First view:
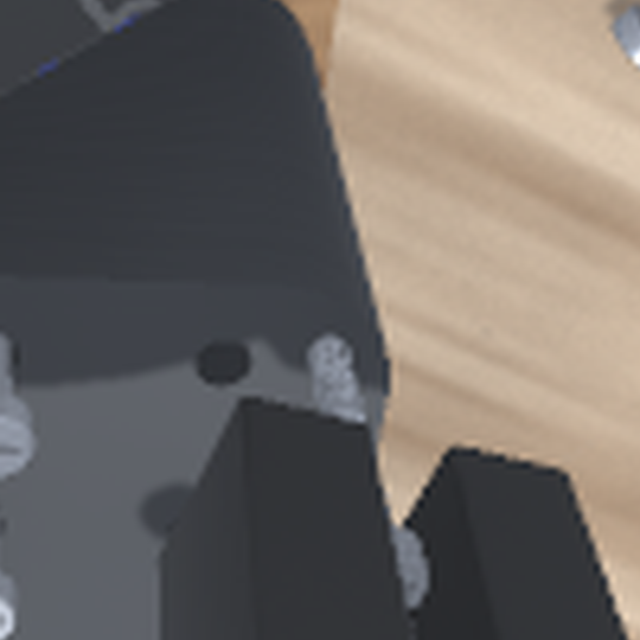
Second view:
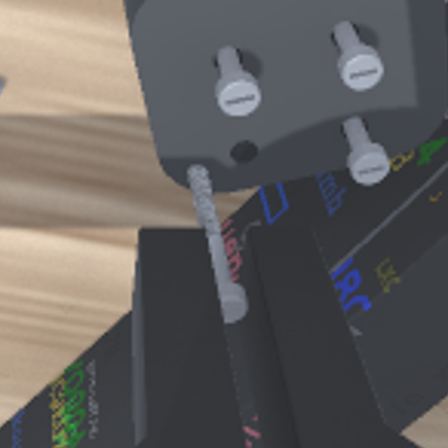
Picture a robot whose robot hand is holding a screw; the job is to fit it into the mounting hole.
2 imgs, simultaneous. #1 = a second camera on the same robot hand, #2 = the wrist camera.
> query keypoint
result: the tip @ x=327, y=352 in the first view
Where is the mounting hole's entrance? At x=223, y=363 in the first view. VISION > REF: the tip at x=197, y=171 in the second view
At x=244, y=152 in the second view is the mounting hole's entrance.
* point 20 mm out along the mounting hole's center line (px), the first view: x=252, y=556
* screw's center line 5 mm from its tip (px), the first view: x=337, y=391
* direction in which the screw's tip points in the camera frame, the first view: [0.00, -0.49, 0.87]
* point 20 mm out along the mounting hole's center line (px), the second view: x=268, y=241
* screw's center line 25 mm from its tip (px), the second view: x=225, y=300
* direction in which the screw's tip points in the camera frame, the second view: [-0.04, -0.66, 0.75]
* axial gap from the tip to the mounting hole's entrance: 0.000 m
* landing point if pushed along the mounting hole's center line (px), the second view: x=197, y=170
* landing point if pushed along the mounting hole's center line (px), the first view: x=327, y=349
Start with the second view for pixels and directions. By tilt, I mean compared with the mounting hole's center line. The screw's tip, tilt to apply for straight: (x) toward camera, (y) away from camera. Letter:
y
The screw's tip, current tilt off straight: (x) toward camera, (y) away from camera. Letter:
x
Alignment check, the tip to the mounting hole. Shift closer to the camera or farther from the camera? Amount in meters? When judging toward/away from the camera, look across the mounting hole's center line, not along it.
closer, 0.001 m
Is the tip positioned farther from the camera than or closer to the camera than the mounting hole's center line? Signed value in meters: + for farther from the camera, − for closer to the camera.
0.001
